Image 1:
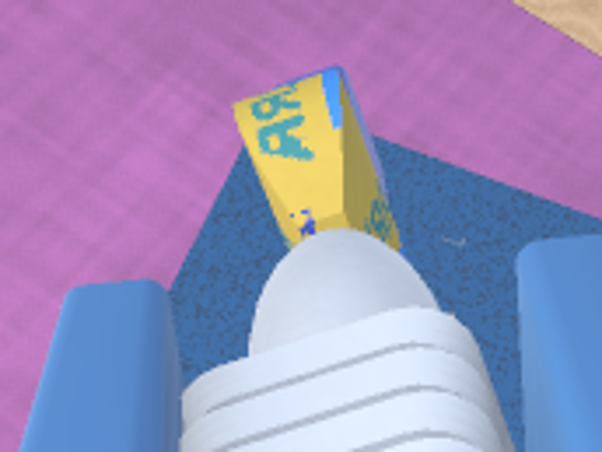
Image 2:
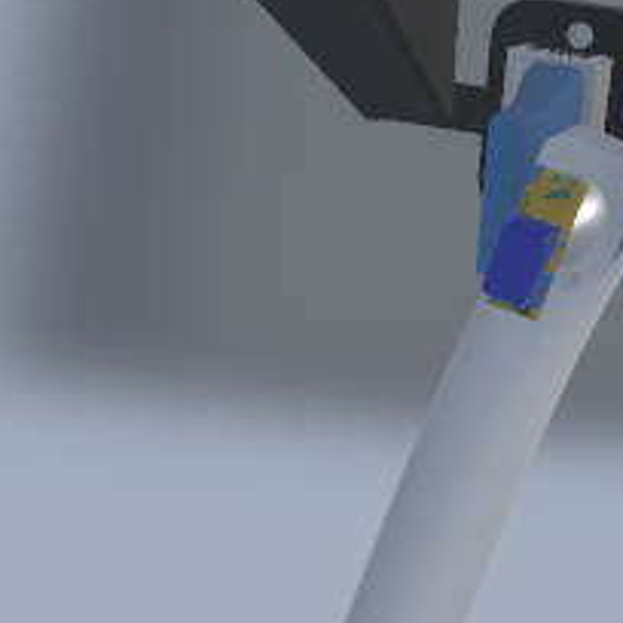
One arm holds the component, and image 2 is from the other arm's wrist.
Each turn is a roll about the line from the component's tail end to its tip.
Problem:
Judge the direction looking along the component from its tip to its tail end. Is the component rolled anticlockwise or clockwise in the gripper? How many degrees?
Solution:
14° clockwise

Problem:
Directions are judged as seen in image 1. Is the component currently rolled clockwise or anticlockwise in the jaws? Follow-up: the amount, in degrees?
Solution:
14° anticlockwise
